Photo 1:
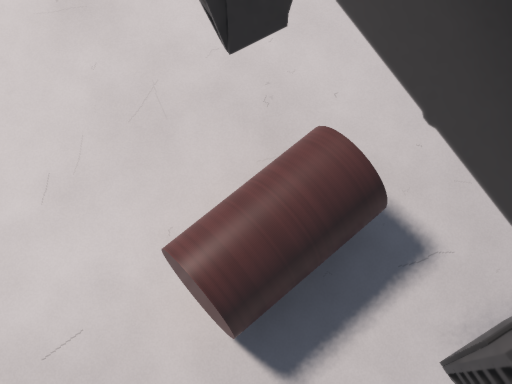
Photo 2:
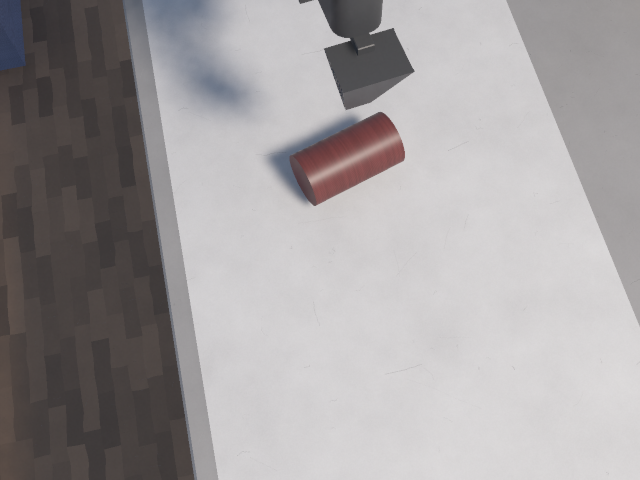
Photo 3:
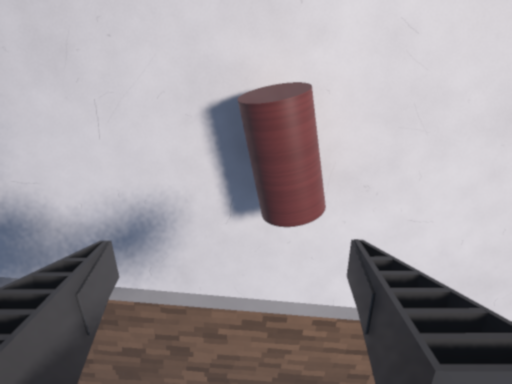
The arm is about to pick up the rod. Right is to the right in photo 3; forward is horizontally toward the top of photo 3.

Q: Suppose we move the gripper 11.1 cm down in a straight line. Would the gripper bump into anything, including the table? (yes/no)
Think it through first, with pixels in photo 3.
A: Path of the gripper's tip: (231, 258) to (242, 150)
Height above the table: 12.0 cm to 0.9 cm
After 8.5 cm, a finger hits the rod at (315, 178).
Answer: yes
